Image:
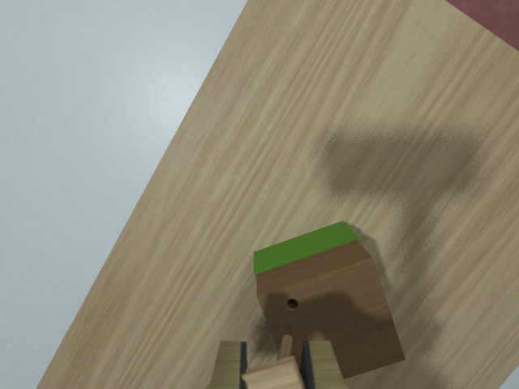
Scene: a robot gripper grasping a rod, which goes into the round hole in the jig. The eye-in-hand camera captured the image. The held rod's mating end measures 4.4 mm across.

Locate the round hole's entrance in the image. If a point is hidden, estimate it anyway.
(292, 304)

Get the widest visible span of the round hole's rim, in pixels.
11 px

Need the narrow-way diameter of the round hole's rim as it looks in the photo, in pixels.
10 px

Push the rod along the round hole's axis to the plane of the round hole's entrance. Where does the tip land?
(281, 301)

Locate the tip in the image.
(287, 340)

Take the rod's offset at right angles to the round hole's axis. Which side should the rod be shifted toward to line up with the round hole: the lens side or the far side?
the far side

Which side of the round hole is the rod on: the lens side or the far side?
the lens side

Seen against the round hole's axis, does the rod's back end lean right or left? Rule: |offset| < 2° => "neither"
Left

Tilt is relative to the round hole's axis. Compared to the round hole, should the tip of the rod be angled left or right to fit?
Left.

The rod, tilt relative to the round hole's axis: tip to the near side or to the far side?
Far side

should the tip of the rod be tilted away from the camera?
no

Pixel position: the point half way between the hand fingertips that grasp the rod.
(273, 358)

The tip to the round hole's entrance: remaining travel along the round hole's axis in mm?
30.3 mm
